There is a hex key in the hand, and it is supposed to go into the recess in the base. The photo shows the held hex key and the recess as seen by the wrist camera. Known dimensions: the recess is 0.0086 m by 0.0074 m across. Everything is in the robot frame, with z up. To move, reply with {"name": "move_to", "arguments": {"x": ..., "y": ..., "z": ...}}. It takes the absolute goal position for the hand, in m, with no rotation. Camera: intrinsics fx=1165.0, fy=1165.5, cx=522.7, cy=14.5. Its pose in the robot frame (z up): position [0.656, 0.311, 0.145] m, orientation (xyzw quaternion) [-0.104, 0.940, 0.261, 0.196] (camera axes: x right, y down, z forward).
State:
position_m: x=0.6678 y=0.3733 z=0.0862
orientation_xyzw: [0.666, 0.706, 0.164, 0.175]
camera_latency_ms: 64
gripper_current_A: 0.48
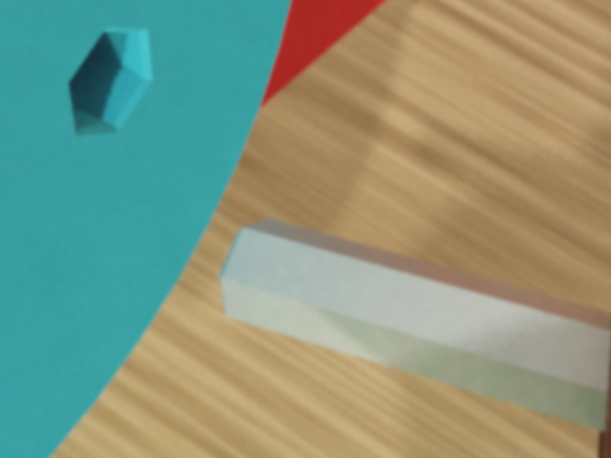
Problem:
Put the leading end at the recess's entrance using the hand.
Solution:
{"name": "move_to", "arguments": {"x": 0.6808, "y": 0.3628, "z": 0.0840}}
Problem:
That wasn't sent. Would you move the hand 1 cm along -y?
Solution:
{"name": "move_to", "arguments": {"x": 0.6678, "y": 0.3633, "z": 0.0862}}
